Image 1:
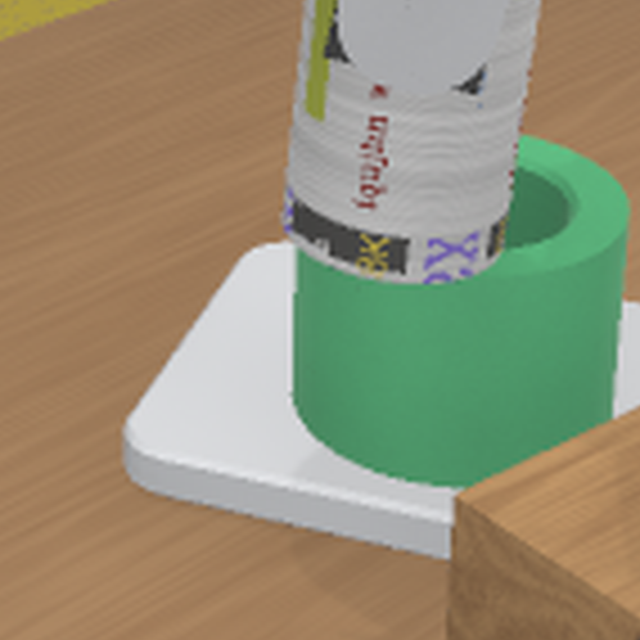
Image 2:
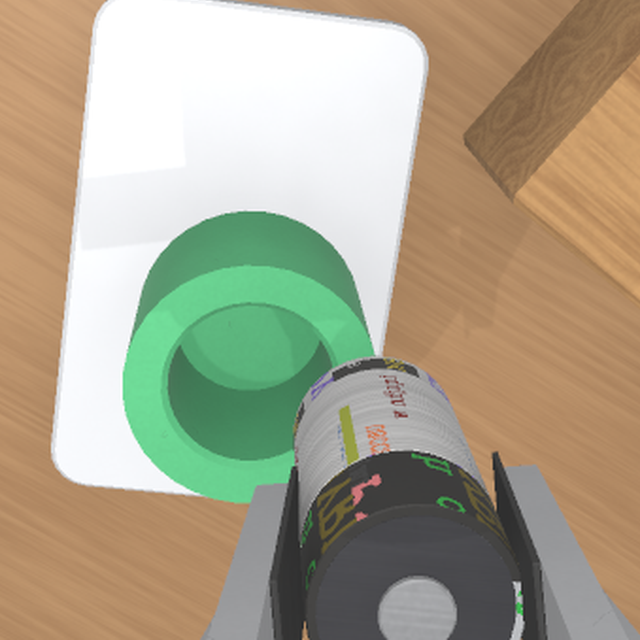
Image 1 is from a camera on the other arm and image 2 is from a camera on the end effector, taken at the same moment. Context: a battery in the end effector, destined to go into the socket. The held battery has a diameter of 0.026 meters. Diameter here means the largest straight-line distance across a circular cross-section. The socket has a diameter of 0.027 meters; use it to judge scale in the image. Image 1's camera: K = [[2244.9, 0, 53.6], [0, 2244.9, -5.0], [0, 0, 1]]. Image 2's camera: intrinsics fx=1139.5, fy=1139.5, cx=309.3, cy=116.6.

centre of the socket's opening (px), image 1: [461, 196]
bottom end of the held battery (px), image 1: [391, 231]
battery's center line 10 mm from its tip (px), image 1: [401, 155]
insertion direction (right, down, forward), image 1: [0.02, 0.93, 0.38]
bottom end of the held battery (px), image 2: [374, 433]
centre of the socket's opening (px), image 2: [251, 387]
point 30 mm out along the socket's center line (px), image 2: [253, 485]
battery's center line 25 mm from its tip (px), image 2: [392, 508]
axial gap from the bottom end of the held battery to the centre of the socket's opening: 4.4 mm
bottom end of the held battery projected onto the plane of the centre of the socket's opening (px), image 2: [371, 420]
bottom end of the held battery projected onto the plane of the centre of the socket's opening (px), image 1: [390, 264]
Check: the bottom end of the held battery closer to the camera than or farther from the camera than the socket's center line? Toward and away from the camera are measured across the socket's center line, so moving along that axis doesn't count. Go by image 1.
closer
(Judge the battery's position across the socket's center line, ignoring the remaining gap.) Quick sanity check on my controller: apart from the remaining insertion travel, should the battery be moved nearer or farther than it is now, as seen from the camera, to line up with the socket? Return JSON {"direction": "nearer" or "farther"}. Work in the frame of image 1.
{"direction": "farther"}
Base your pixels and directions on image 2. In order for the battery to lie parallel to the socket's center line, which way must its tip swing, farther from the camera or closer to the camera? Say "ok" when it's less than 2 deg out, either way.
closer
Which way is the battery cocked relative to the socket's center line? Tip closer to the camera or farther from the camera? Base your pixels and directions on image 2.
farther
